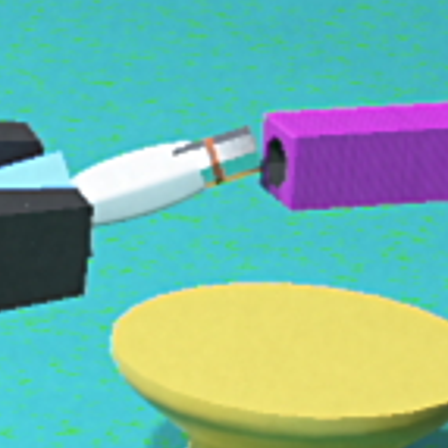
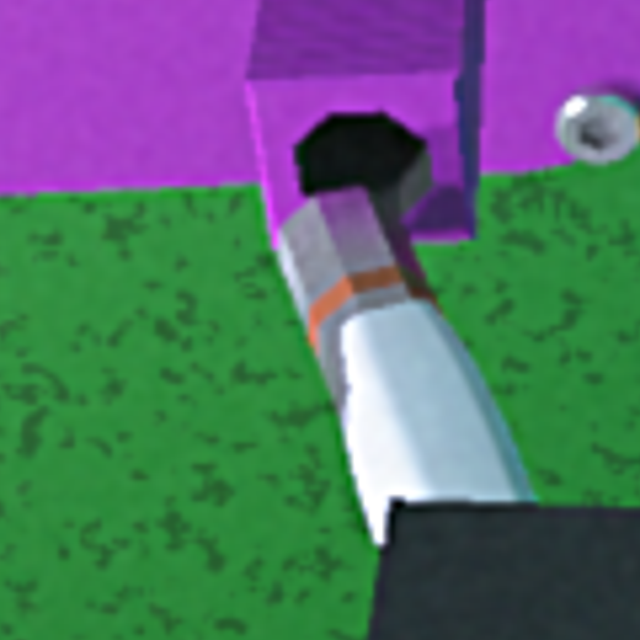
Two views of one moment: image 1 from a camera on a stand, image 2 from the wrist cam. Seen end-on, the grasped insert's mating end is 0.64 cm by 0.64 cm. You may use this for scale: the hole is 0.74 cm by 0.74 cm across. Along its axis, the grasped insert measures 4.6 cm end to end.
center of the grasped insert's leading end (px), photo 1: (255, 147)
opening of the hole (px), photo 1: (275, 161)
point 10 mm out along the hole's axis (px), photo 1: (211, 165)
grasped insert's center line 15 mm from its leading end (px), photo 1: (156, 178)
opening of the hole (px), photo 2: (363, 167)
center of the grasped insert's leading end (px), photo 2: (336, 228)
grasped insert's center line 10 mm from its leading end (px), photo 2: (394, 371)
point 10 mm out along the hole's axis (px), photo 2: (351, 286)
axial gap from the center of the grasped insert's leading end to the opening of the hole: 2.4 mm
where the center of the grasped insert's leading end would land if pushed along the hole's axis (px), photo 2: (339, 200)
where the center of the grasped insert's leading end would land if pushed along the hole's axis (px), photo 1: (270, 147)
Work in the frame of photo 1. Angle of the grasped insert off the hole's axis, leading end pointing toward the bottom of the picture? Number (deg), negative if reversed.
-14
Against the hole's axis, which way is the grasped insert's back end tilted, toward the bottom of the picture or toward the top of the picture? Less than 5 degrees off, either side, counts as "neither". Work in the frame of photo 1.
down
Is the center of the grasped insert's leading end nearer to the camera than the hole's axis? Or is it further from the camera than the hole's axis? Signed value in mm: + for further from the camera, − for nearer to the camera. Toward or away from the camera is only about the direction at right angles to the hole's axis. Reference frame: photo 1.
1.5
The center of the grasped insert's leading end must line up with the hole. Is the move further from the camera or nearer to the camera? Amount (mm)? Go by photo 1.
1.5 mm nearer
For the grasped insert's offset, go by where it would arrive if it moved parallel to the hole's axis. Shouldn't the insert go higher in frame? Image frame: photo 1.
No
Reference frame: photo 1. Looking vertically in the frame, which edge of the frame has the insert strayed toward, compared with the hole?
The top edge
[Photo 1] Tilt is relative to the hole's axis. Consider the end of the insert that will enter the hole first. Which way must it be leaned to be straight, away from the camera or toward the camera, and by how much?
Away from the camera, 20°
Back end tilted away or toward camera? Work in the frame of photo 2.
away
